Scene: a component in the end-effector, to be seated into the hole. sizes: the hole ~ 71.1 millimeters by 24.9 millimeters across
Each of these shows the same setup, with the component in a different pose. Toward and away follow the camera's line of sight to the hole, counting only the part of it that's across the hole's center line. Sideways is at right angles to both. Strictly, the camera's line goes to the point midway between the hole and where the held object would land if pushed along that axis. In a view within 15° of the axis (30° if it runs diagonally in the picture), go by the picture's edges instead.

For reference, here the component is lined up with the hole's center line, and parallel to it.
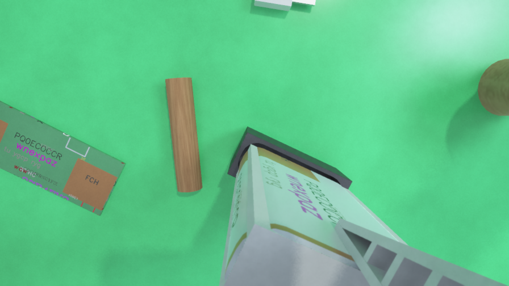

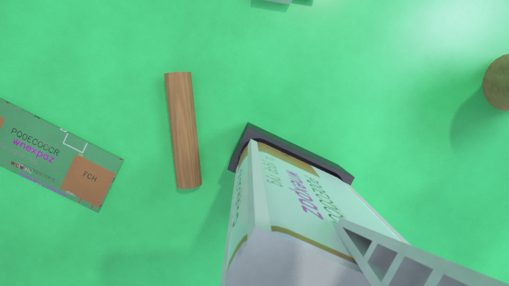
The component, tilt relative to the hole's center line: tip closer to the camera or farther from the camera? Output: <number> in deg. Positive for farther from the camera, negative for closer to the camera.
-2

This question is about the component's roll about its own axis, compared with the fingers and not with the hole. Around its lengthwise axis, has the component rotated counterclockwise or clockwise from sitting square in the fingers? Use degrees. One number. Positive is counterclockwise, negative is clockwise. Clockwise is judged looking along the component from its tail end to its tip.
0

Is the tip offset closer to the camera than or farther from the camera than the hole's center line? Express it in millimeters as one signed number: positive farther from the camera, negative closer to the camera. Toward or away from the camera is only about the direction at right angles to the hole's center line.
0.1

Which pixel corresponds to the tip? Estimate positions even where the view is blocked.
(292, 176)

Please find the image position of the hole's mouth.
(291, 173)

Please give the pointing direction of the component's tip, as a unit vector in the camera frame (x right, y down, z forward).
[-0.02, -0.17, 0.98]

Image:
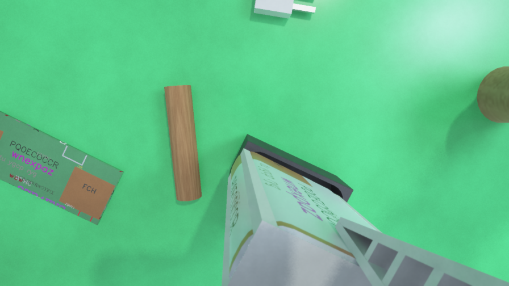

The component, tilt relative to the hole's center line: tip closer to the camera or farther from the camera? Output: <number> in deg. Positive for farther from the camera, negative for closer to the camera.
0

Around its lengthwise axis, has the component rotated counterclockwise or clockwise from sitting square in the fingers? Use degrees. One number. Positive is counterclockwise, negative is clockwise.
-2

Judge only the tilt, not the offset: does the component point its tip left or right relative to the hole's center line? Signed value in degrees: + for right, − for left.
-2

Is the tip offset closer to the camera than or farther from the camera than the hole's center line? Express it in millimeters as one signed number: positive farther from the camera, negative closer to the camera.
-4.3

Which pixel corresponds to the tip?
(283, 186)

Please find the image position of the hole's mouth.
(291, 186)

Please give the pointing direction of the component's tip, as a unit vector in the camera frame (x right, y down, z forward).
[-0.07, -0.12, 0.99]

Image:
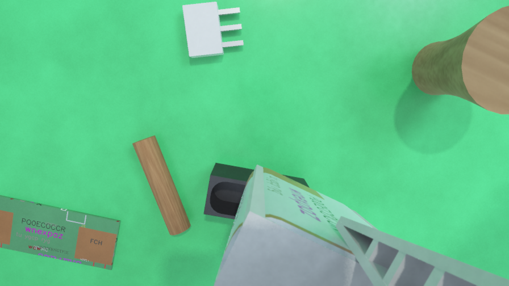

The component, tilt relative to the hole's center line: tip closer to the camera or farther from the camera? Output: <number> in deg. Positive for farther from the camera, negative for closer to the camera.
9

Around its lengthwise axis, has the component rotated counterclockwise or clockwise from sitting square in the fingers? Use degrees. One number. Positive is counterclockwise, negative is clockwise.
0

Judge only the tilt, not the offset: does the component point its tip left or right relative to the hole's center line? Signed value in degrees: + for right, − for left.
0

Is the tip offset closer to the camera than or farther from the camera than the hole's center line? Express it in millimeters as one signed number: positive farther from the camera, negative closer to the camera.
-7.4

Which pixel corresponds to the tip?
(298, 202)

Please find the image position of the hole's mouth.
(258, 203)

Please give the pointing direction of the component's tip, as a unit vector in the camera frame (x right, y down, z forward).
[0.02, -0.02, 1.00]

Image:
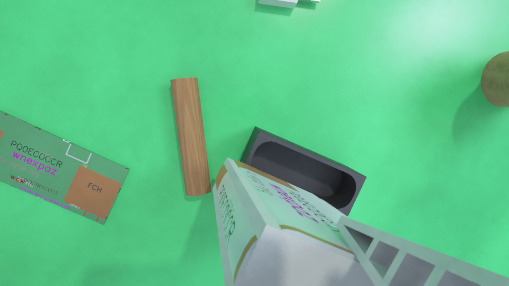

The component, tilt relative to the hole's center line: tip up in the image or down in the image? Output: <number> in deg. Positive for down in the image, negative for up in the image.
2

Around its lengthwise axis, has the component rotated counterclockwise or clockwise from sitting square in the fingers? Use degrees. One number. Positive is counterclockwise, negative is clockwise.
0

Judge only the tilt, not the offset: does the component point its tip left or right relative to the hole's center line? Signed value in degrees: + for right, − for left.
-5

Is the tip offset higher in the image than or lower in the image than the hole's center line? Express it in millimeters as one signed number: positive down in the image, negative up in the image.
10.1

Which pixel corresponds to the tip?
(268, 194)

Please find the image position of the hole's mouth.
(304, 175)

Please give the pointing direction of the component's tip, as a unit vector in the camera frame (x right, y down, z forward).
[-0.16, -0.08, 0.98]

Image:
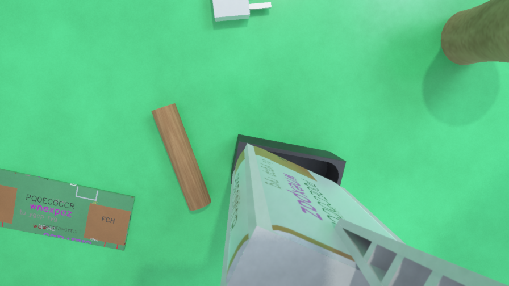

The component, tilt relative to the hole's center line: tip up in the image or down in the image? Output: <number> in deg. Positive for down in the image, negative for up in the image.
0

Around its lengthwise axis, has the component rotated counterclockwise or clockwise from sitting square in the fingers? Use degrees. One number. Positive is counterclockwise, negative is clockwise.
0

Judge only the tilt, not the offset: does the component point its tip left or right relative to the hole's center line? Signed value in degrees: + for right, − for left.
1

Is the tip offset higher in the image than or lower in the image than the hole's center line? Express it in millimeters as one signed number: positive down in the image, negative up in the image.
-0.8

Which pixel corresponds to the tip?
(288, 180)

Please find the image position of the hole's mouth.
(288, 172)

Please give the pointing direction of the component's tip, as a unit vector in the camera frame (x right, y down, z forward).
[-0.04, -0.15, 0.99]

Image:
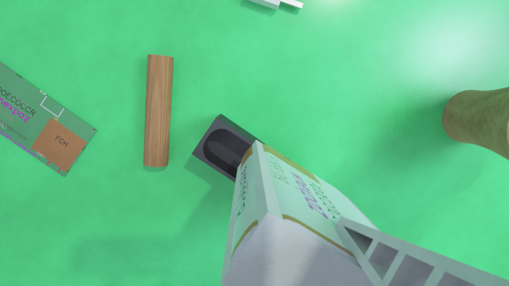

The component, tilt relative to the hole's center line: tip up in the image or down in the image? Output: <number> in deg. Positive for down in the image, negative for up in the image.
0

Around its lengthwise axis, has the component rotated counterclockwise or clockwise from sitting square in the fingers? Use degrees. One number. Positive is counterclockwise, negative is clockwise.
-7

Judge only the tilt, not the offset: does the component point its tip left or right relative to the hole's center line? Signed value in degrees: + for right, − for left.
0

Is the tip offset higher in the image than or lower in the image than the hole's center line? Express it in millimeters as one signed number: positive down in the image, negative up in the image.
4.9

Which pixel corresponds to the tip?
(292, 182)

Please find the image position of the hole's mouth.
(250, 167)

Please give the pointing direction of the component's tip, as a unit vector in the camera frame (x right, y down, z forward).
[-0.02, -0.14, 0.99]
